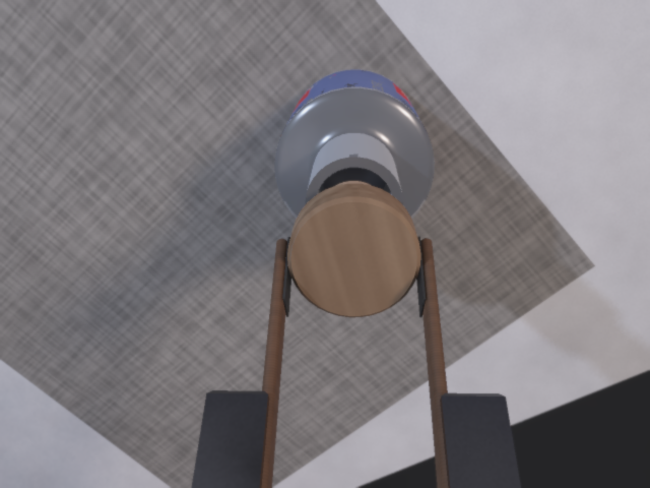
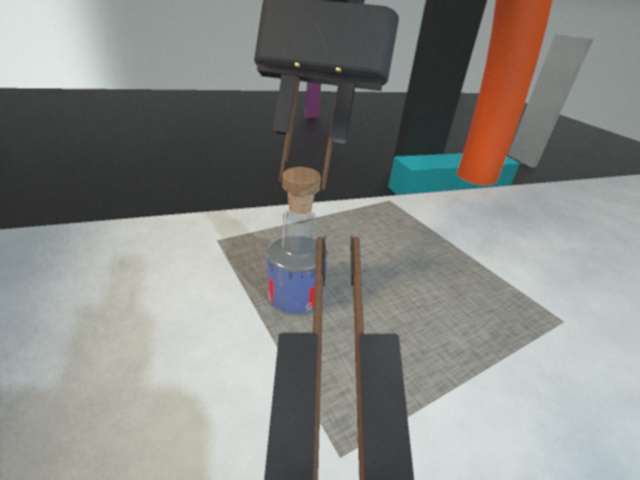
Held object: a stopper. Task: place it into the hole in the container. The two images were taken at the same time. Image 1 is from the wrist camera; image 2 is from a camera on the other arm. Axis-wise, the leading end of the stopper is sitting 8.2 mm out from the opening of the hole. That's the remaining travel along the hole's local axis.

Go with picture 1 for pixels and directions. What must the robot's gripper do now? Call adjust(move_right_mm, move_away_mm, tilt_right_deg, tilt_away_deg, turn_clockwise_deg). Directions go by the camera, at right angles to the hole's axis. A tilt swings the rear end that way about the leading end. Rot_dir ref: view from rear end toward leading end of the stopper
adjust(0.3, 0.0, 0, 0, 0)

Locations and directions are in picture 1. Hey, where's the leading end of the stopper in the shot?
x=353, y=214

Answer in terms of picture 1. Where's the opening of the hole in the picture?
x=354, y=204

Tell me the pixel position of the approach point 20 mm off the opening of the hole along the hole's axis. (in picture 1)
x=354, y=228

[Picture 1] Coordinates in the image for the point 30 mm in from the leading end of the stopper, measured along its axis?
x=353, y=256

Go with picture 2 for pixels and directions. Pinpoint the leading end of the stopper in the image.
x=300, y=208

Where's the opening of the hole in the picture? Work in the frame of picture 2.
x=299, y=216

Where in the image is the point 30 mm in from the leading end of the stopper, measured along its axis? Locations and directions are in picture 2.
x=301, y=177

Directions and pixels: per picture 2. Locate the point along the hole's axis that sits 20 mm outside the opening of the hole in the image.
x=300, y=196

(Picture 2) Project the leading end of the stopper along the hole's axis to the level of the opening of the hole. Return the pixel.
x=300, y=216

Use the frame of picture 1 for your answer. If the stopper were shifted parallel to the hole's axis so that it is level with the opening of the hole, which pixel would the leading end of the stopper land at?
x=353, y=204
